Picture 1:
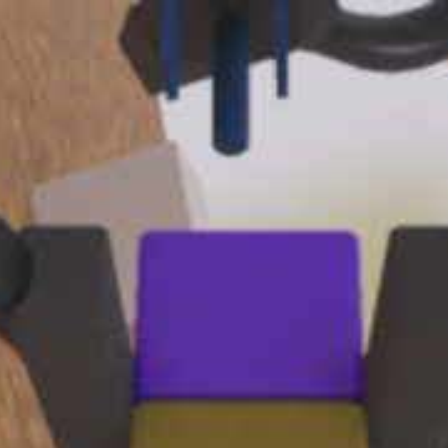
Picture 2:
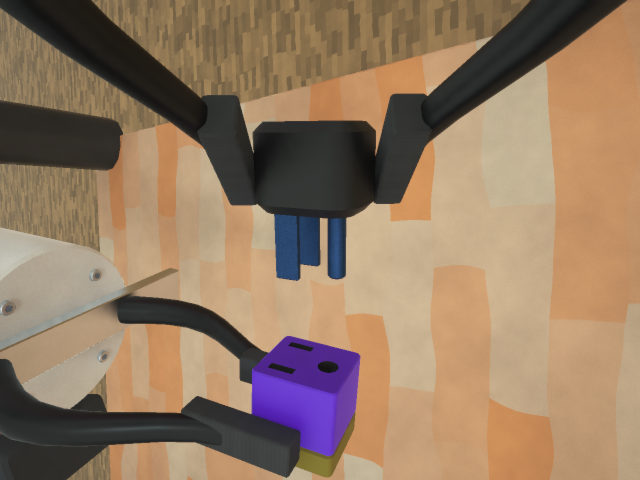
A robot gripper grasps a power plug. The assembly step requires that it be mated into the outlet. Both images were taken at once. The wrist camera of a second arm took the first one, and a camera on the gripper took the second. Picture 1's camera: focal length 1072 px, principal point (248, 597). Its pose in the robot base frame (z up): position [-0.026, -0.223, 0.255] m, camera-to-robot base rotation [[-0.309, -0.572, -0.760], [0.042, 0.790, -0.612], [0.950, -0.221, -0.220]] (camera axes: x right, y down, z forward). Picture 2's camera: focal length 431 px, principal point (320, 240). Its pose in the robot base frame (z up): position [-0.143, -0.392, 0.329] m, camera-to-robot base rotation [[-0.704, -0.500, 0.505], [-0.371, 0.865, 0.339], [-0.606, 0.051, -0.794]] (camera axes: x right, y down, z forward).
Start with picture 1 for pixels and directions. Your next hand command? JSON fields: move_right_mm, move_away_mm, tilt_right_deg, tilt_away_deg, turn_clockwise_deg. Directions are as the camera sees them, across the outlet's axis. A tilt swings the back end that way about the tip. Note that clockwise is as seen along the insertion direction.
{"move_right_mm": 2.4, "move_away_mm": -0.1, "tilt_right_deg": 0, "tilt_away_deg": 4, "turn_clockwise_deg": -2}
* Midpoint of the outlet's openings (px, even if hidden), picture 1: (248, 299)
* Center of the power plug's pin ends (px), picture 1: (228, 114)
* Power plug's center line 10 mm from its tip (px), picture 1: (228, 42)
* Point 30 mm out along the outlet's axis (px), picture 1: (248, 82)
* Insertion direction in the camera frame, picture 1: [0.00, 0.95, -0.32]
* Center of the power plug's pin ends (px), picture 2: (316, 274)
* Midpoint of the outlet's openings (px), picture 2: (308, 361)
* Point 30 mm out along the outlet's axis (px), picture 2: (313, 260)
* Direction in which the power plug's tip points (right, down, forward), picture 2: [0.01, 0.97, 0.25]
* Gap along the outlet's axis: 25.3 mm
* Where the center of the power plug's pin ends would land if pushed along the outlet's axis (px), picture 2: (312, 357)
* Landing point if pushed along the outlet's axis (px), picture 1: (226, 299)

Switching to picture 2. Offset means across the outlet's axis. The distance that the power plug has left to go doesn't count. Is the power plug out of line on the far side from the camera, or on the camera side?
On the far side from the camera, 2.2 mm.
